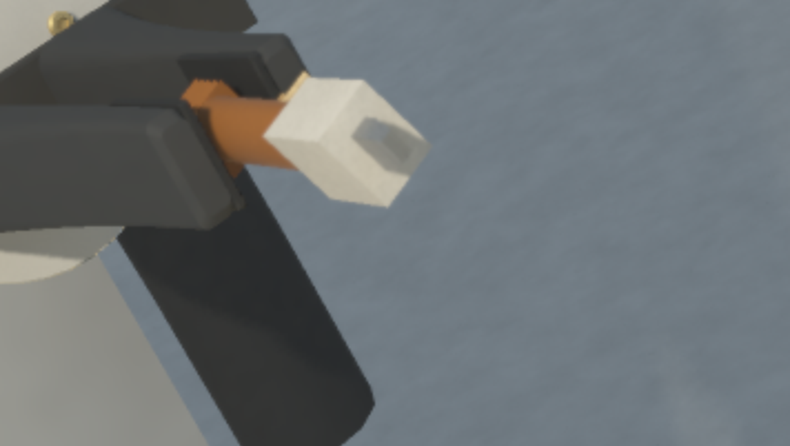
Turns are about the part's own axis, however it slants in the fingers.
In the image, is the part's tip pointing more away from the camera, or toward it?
Toward

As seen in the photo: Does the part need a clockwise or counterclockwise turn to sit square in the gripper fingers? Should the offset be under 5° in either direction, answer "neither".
Clockwise

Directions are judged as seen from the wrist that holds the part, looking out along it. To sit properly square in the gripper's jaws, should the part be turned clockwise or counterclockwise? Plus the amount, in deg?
18° counterclockwise

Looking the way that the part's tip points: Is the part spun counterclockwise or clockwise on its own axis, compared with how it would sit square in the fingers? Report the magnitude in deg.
18° clockwise

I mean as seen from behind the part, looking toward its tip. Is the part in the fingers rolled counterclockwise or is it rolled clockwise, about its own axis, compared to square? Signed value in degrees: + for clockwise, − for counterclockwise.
18
